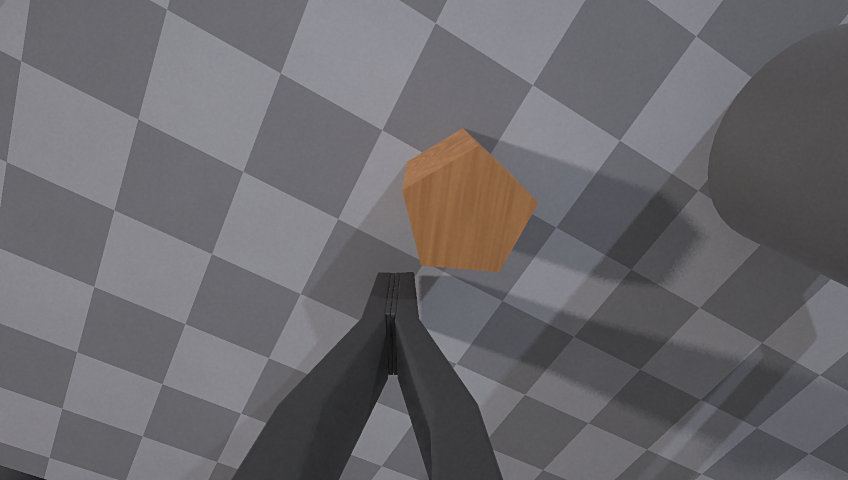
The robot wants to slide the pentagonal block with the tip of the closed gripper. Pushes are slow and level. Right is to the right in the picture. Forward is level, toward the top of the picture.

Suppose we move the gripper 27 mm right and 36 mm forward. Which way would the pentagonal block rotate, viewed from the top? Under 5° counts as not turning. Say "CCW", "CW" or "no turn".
CCW

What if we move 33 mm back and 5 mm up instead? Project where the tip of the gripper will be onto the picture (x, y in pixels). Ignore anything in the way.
[398, 380]
